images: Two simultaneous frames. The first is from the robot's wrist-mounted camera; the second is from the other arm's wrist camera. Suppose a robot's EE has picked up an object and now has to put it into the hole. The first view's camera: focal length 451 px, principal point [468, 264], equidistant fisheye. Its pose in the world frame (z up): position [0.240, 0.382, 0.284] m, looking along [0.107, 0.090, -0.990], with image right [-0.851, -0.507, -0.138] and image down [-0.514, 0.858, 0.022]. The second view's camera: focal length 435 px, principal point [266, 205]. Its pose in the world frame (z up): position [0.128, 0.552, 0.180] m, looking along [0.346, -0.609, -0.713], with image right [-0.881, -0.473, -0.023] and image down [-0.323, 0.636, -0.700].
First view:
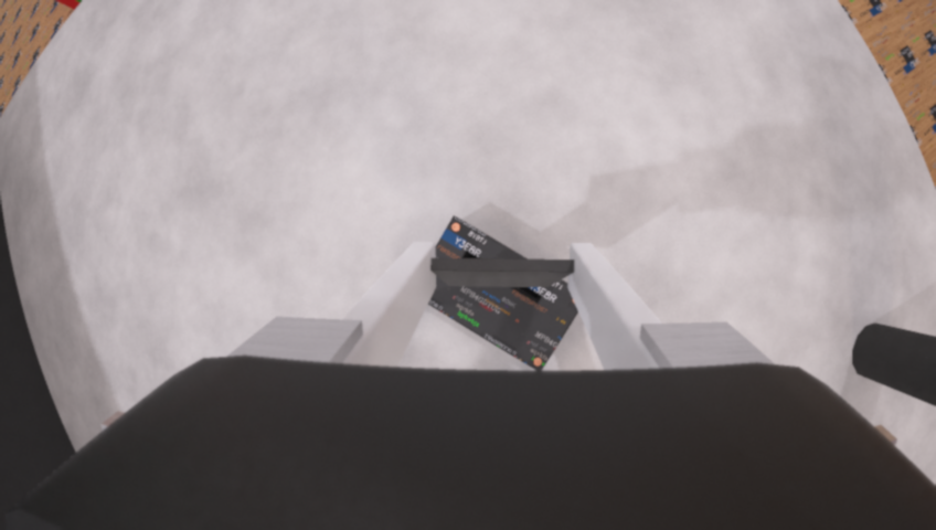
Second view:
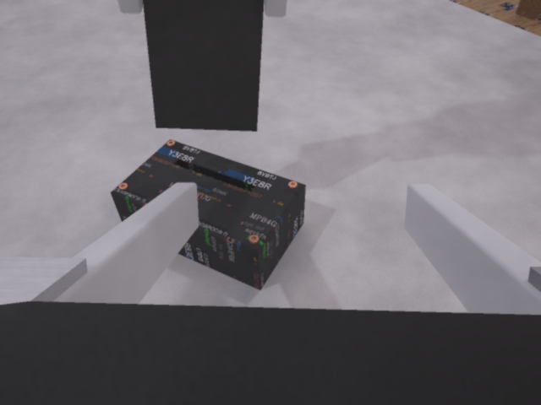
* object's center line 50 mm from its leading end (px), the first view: [501, 272]
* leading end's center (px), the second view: [207, 127]
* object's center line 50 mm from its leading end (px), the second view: [204, 28]
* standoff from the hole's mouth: 33 mm
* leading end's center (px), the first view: [498, 282]
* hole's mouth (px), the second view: [213, 173]

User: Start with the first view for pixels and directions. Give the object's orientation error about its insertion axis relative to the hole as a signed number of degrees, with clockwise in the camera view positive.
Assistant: -31°

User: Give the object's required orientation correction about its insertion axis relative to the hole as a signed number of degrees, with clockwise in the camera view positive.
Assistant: 31°

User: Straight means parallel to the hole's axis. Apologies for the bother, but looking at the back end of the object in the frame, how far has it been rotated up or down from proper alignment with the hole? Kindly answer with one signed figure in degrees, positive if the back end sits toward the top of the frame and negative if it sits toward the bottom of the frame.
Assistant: +8°

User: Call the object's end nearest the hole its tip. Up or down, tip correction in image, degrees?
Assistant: Up 8°
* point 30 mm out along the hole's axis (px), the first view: [498, 279]
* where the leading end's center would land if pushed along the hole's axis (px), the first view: [502, 279]
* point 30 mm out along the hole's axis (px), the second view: [207, 131]
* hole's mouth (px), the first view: [501, 276]
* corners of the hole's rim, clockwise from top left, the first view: [466, 250], [542, 295], [537, 303], [462, 258]
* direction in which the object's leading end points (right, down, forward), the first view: [0.05, 0.12, 0.99]
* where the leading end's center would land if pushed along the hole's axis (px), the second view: [214, 175]

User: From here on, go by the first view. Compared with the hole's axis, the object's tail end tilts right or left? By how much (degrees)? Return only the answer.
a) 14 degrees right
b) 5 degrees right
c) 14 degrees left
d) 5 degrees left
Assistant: b

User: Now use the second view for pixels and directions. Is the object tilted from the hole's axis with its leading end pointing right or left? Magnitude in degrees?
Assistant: left, 6 degrees
